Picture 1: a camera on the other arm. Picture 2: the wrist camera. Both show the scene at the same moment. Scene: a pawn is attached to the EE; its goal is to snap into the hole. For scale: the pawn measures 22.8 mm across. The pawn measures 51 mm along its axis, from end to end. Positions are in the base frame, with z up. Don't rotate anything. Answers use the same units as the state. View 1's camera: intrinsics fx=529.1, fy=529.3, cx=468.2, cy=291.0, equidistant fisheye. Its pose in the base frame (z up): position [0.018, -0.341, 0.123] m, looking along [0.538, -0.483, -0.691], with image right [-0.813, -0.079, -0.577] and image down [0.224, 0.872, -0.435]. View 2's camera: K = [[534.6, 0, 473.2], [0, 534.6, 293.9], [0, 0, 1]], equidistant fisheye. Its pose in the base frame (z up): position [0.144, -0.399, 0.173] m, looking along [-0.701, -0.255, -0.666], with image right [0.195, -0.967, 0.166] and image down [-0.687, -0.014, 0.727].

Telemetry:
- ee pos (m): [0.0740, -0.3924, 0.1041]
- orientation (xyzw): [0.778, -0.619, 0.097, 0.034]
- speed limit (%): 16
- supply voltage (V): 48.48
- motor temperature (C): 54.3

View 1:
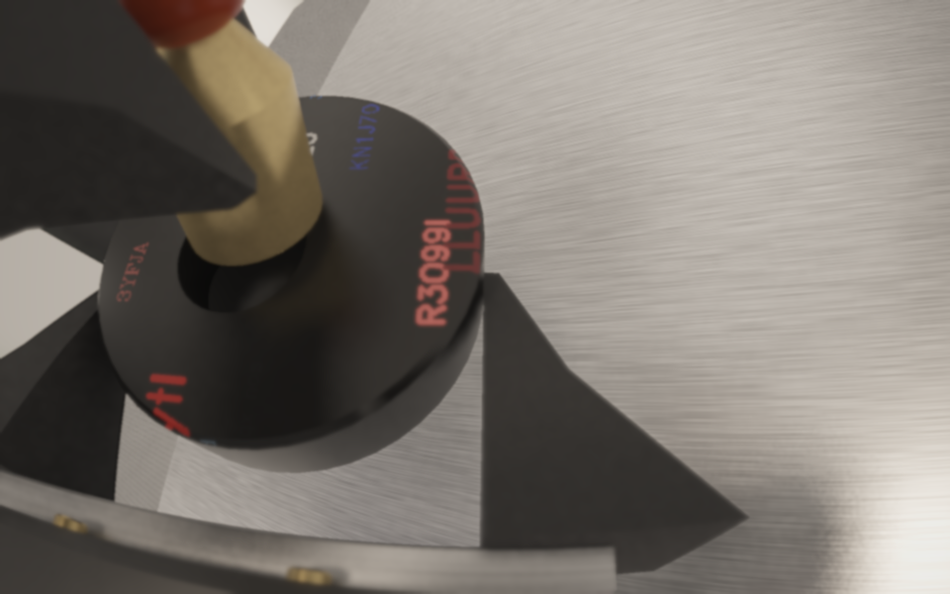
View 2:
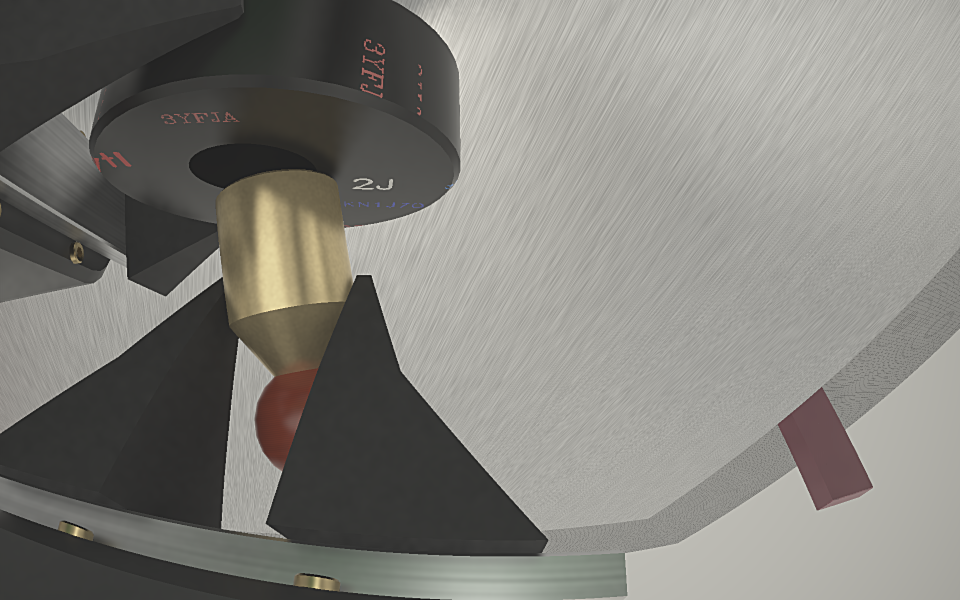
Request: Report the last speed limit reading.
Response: 16%

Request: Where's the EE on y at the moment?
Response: -0.3924
